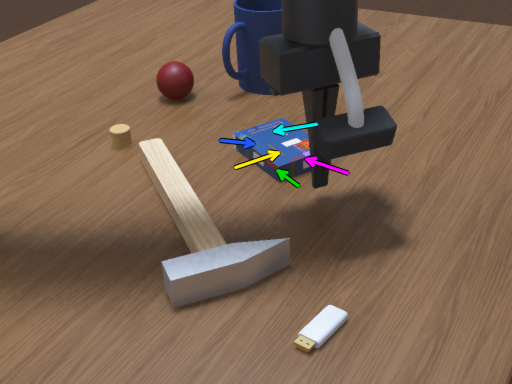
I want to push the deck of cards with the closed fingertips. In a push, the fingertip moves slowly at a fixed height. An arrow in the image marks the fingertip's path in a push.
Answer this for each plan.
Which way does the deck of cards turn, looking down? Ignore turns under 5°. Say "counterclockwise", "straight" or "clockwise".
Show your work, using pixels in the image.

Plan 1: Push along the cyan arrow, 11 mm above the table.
Center of mass: (280, 148)
Path: (316, 124) to (274, 131)
Looking along the push, its line passes 41 mm right of the center of mass.
Pushing on the right turns it counterclockwise.
Answer: counterclockwise
